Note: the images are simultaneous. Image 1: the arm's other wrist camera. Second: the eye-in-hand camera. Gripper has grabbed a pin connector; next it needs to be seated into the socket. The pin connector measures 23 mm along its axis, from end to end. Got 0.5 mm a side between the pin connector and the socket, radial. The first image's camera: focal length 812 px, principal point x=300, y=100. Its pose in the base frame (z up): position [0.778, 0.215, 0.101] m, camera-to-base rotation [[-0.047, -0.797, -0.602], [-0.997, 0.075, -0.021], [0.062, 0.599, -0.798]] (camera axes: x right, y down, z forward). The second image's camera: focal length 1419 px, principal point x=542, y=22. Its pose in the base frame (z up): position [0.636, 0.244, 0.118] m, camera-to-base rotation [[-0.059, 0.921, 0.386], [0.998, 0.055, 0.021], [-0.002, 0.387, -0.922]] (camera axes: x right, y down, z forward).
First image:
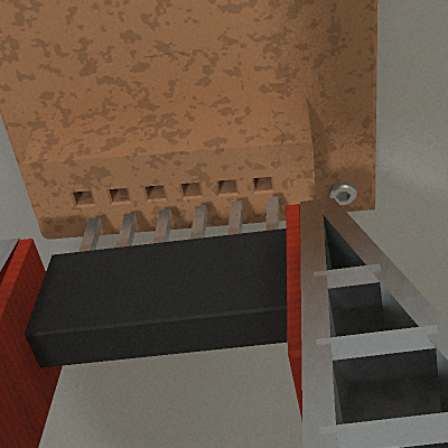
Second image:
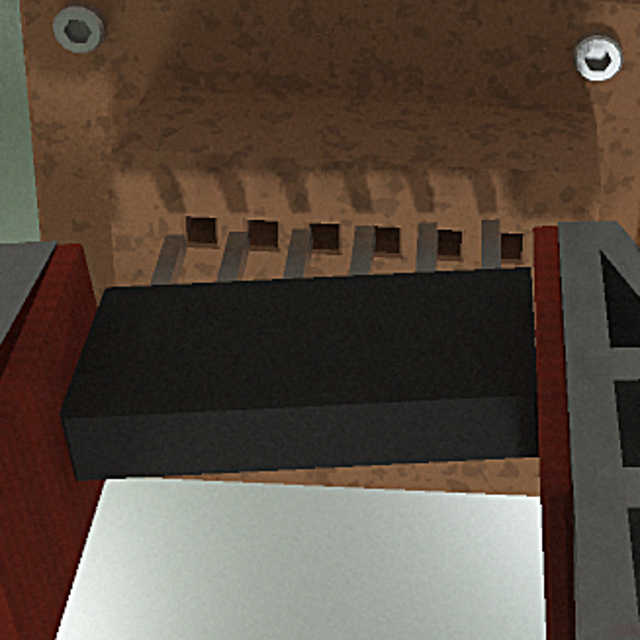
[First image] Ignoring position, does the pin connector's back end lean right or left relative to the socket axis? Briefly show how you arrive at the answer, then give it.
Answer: Leading end at x=183, y=211
20 mm back along its center line: x=165, y=320
If it were straight, that would be at x=175, y=328
The difference has a component of 10.6 px left
At about 8.4 px/mm, that's 10.6 / 8.4 = 1.3 mm
Its back end leans asin(1.3 / 20) = 4° that way, so its leading end points right
Answer: left
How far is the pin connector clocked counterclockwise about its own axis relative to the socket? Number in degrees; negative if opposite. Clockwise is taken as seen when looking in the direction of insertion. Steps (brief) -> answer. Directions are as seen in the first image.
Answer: Across its leading end, its midline runs from x=90, y=222 to x=278, y=200
Matched to the socket, that would run from x=88, y=215 to x=279, y=207
So it's rolled about 5° counterclockwise
Answer: 5
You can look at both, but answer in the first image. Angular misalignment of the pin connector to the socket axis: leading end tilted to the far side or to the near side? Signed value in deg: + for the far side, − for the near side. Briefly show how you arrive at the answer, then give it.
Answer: Leading end at x=183, y=211
20 mm back along its center line: x=165, y=320
If it were straight, that would be at x=175, y=328
The difference has a component of 7.3 px to the near side
At about 5.3 px/mm, that's 7.3 / 5.3 = 1.4 mm
Its back end leans asin(1.4 / 20) = 4° that way, so its leading end points to the far side
Answer: 4
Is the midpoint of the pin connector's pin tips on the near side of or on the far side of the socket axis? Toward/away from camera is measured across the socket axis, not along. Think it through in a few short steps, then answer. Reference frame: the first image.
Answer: The first image: leading end at x=183, y=211, socket at x=173, y=192
The second image: leading end at x=334, y=234, socket at x=354, y=240
Let g be the gap along the axis, d the offset away from the first image's camera, and s the offset to the right in the first image
s ≈ 1.7 mm
In the first image it looks 2.5 mm out along the axis: 0.69 g + 0.73 d - 0.01 s = 2.5
In the second image it looks -0.1 mm out along the axis: 0.53 g - 0.85 d = -0.1
Solving: g = 2.1 mm, d = 1.4 mm
Answer: far side
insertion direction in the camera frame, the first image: [-0.06, -0.60, 0.80]
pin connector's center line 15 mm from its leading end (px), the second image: x=315, y=359
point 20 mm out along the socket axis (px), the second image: x=318, y=391
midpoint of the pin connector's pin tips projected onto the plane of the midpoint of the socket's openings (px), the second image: x=337, y=220
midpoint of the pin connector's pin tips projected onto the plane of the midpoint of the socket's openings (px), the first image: x=184, y=200
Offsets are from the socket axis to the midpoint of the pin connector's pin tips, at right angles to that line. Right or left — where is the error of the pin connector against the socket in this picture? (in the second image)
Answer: Left
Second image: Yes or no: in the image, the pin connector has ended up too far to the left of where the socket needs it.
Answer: Yes
